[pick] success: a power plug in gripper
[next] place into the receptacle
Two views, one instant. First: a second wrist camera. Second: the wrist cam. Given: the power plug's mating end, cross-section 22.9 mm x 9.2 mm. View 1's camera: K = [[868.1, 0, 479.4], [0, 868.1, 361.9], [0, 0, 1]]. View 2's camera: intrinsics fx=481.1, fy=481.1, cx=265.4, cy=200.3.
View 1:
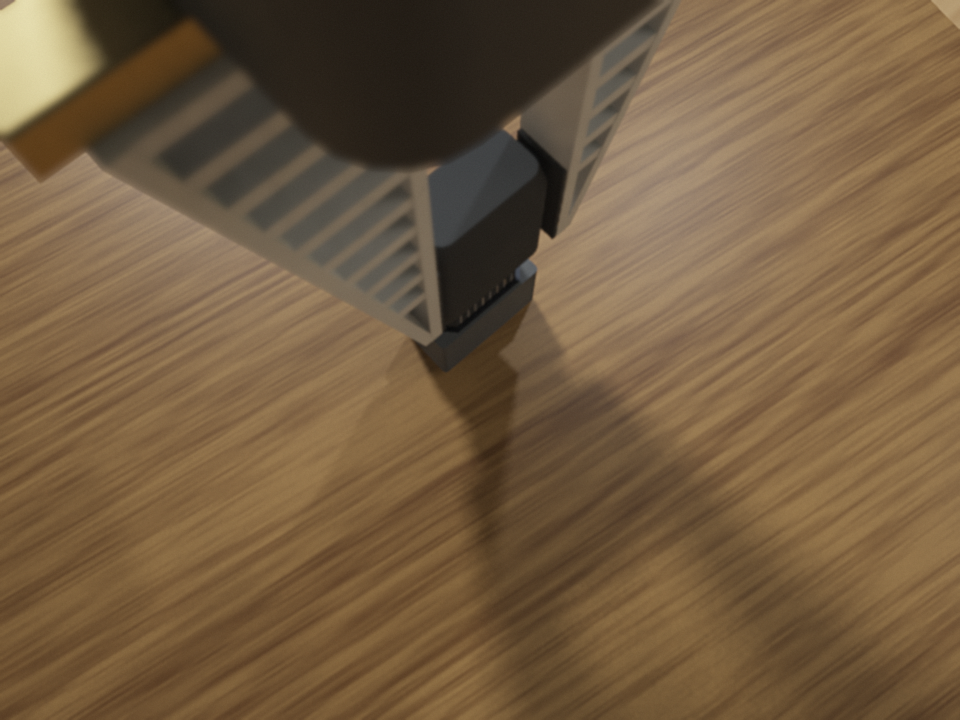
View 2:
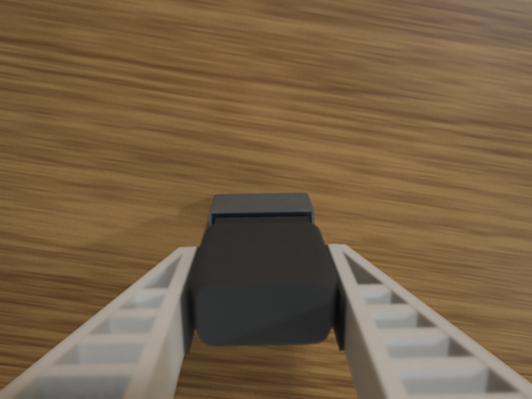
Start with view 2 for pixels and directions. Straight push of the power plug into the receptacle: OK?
Yes. It's lined up and straight, so guide it straight in.
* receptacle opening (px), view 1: [470, 287]
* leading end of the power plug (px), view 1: [471, 287]
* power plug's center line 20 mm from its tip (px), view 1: [470, 242]
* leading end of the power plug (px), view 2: [262, 234]
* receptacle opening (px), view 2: [262, 233]
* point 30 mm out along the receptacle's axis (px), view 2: [263, 288]
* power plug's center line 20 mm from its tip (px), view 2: [262, 266]
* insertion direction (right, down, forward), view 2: [-0.02, -0.28, 0.96]
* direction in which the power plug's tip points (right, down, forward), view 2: [-0.01, -0.28, 0.96]
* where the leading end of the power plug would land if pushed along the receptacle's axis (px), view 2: [262, 233]
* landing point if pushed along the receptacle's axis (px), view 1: [471, 287]
